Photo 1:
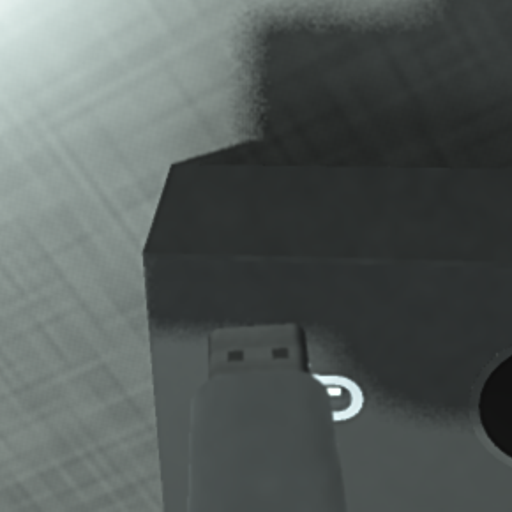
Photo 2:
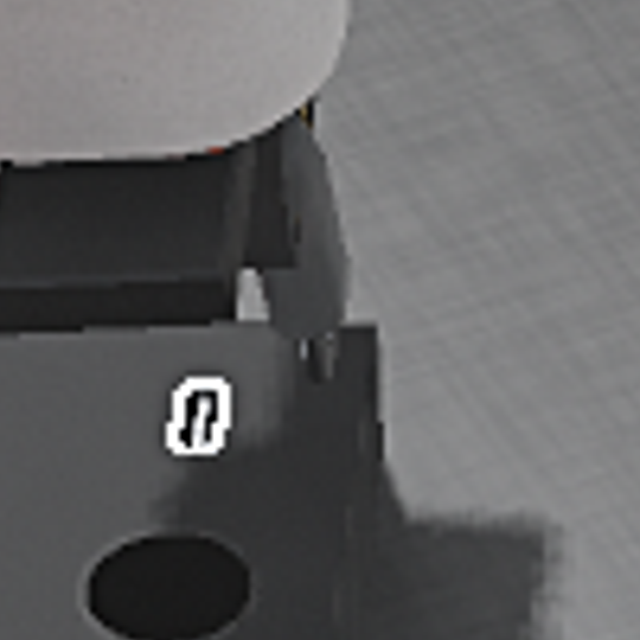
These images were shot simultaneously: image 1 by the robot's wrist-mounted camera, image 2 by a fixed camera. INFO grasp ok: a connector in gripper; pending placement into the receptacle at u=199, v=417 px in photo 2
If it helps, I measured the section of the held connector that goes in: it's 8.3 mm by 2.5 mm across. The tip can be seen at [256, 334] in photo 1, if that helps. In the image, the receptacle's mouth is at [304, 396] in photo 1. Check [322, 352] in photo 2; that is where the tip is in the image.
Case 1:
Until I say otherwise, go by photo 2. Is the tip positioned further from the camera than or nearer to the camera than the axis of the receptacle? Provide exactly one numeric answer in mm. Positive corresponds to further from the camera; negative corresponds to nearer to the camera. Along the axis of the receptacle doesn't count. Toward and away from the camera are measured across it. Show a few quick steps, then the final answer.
Photo 2: tip at [322, 352], receptacle at [199, 417]
Photo 1: tip at [256, 334], receptacle at [304, 396]
Let g be the gap along the axis, d the offset away from photo 2's camera, and s the offset to the right in photo 2
s ≈ 11.6 mm
In photo 2 it looks 5.2 mm out along the axis: 0.76 g + 0.65 d - 0.01 s = 5.2
In photo 1 it looks -4.2 mm across the axis (right is positive): -0.98 d - 0.18 s = -4.2
Solving: g = 5.2 mm, d = 2.2 mm
=> +2.2
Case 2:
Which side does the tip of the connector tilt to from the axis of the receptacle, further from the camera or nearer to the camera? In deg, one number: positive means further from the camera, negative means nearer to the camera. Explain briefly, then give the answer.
If it were straight, the connector would be seen about 50° from end-on
It's seen about 45° from end-on
Its back end leans 50 - 45 = 5° nearer to the camera, so its tip points further from the camera
=> +5
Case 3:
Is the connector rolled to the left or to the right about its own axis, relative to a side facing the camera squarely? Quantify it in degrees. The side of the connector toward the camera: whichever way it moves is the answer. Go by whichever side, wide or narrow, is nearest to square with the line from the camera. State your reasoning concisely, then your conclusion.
Across its tip, its midline runs from [308, 352] to [335, 351]
Square to the camera, that would run from [309, 355] to [335, 349]
So it's rolled about 14° to the left
=> 14 deg left
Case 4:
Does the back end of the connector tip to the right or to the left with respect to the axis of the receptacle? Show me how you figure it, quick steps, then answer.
Tip at [322, 352]
10 mm back along its center line: [305, 277]
If it were straight, that would be at [318, 268]
The difference has a component of 13.2 px to the left
At about 11.01 px/mm, that's 13.2 / 11.01 = 1.2 mm
Its back end leans asin(1.2 / 10) = 7° that way, so its tip points to the right
=> left
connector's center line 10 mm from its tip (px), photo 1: [262, 437]
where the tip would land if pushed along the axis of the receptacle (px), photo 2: [324, 394]
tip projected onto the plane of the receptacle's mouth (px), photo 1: [260, 295]
